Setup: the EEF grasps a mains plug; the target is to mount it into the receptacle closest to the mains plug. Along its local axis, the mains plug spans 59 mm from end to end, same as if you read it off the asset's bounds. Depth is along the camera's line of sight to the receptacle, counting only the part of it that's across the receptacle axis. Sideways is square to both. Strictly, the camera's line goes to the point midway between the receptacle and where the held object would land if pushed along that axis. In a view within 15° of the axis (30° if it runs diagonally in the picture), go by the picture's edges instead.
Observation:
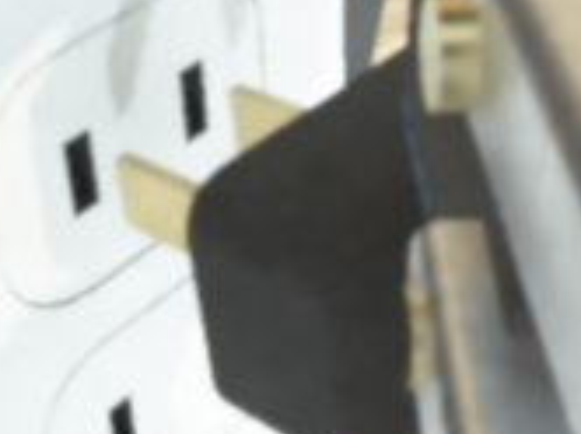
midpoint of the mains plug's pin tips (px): [181, 151]
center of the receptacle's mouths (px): [139, 136]
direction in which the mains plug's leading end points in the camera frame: [-0.69, -0.23, 0.68]
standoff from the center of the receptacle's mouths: 3.3 mm
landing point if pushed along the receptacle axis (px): [153, 135]
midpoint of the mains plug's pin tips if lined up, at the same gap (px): [167, 152]

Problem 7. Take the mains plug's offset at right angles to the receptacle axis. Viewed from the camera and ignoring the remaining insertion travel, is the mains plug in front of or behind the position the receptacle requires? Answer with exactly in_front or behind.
behind

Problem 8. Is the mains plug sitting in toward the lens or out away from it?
out

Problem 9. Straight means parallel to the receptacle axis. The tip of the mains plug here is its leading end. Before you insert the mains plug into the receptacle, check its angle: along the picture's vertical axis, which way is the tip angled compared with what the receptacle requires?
Down

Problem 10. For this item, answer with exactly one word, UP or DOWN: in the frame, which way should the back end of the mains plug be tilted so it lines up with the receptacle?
DOWN

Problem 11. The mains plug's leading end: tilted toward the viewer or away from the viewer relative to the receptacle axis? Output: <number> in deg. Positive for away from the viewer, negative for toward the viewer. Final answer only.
+5

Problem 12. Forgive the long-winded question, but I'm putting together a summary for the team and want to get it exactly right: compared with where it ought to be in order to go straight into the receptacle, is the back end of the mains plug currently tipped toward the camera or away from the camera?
Toward

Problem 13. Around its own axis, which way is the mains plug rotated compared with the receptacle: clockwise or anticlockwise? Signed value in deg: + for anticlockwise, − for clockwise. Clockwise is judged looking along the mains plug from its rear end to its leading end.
-2

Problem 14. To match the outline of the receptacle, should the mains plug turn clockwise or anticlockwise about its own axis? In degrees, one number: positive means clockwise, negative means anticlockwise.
-2
